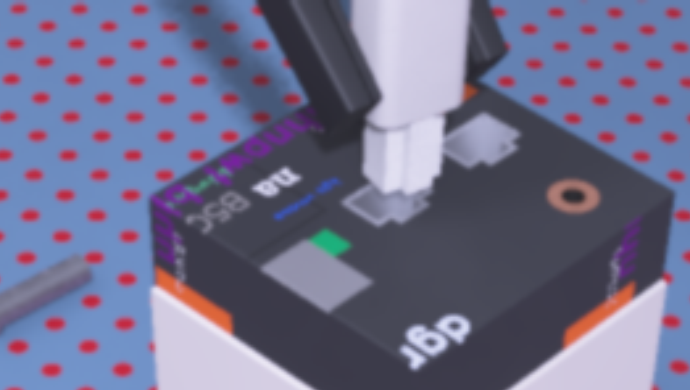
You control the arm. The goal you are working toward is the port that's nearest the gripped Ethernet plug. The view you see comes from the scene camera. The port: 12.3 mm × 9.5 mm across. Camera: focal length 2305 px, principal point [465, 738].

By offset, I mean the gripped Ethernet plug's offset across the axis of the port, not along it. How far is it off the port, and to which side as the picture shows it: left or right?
2.4 mm to the right
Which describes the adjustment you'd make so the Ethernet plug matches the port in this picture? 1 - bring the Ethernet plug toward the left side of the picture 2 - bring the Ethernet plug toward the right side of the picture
1
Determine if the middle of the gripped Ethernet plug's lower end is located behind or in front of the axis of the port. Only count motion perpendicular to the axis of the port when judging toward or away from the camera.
behind
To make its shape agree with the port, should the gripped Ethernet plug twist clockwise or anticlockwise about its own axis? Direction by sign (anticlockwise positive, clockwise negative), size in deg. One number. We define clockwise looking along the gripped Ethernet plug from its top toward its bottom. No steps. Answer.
+14
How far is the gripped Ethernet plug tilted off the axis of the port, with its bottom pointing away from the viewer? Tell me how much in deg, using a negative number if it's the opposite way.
-1
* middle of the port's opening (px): [387, 196]
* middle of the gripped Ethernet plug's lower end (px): [401, 174]
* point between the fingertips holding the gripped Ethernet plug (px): [418, 94]
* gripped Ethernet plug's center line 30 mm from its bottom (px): [410, 23]
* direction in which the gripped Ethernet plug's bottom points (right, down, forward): [-0.07, 0.65, 0.76]
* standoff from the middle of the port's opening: 2.9 mm
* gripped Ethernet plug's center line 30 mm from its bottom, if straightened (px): [406, 24]
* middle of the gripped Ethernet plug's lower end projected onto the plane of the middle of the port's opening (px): [401, 188]
